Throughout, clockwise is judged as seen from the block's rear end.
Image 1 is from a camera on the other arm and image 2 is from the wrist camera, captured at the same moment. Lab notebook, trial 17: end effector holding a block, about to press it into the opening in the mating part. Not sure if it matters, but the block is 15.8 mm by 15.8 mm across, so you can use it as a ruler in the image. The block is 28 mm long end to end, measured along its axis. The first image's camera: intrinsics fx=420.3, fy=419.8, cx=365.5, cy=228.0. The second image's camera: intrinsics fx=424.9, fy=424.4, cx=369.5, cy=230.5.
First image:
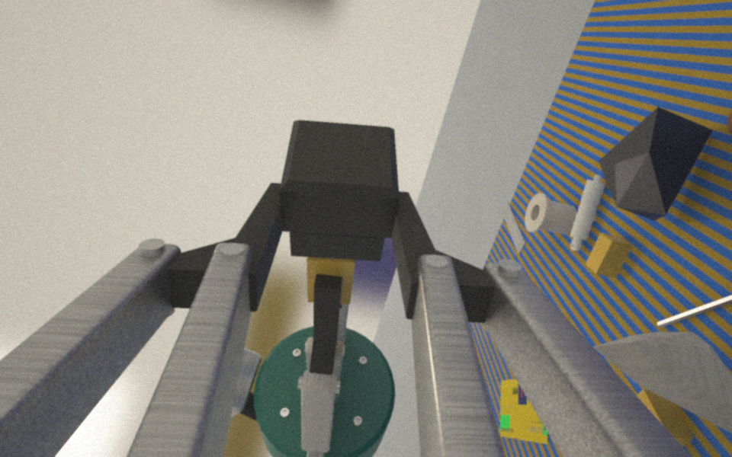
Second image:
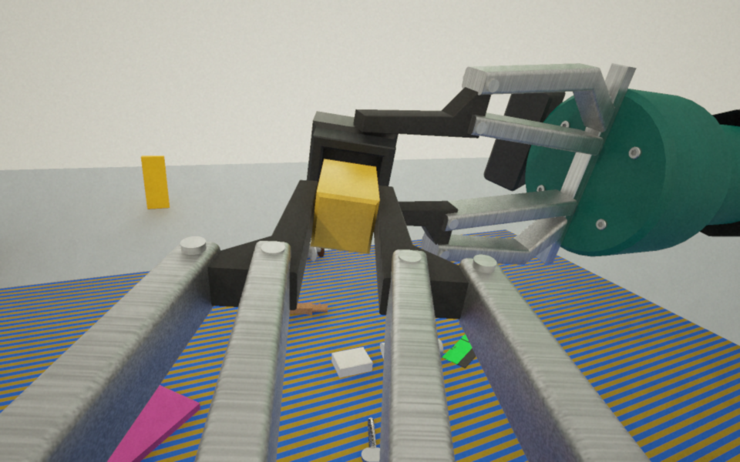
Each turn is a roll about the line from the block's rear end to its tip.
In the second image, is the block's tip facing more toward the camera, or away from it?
Away
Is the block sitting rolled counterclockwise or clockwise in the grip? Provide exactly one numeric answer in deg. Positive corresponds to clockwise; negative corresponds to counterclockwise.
4
